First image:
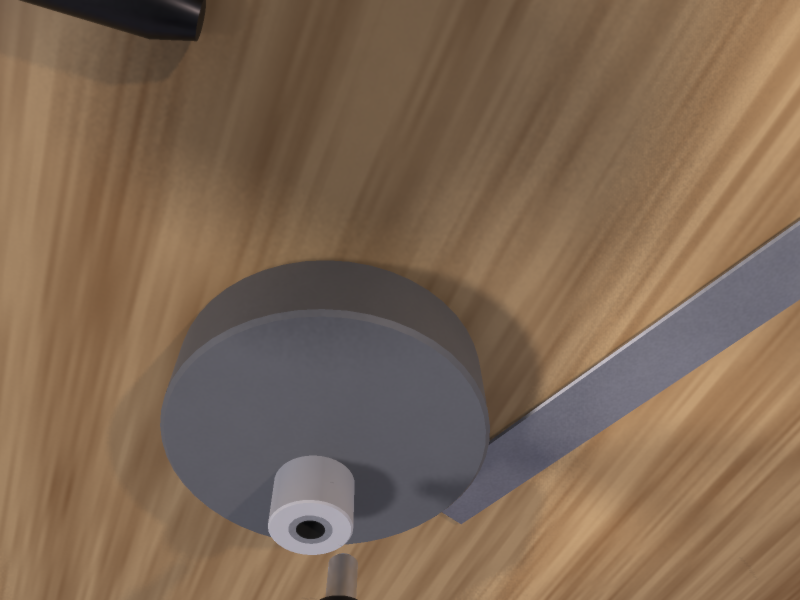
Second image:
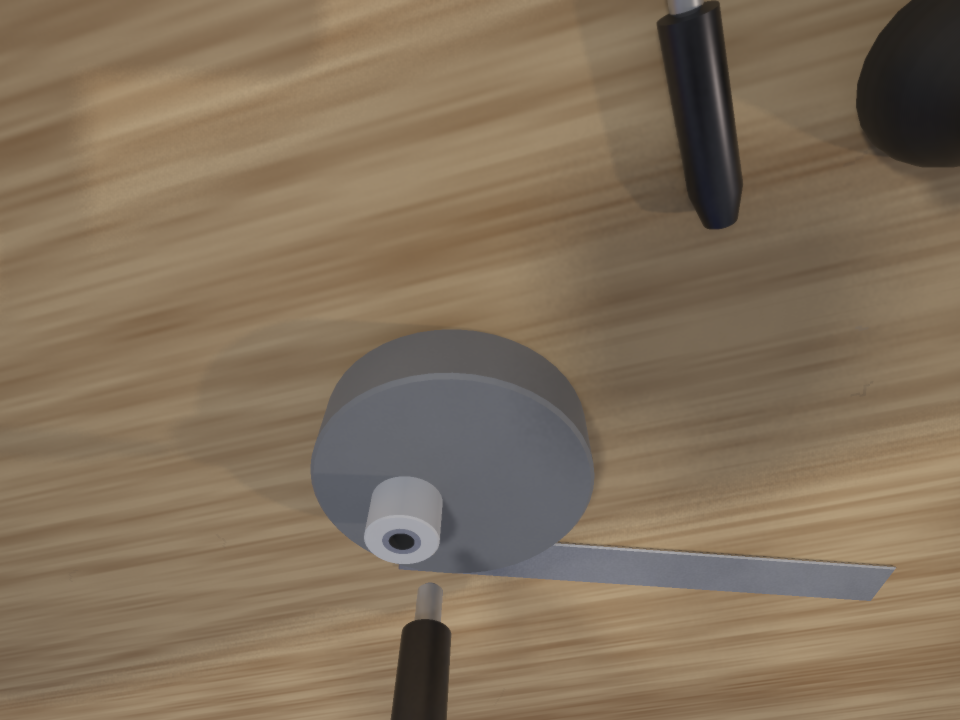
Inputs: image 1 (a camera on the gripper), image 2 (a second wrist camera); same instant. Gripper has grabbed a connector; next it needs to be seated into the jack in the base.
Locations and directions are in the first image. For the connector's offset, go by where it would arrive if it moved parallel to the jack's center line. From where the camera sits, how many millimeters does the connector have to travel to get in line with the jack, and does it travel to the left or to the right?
6.8 mm, to the left
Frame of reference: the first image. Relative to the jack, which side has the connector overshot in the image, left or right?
Right
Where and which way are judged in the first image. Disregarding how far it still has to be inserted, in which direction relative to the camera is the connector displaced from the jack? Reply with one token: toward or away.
toward
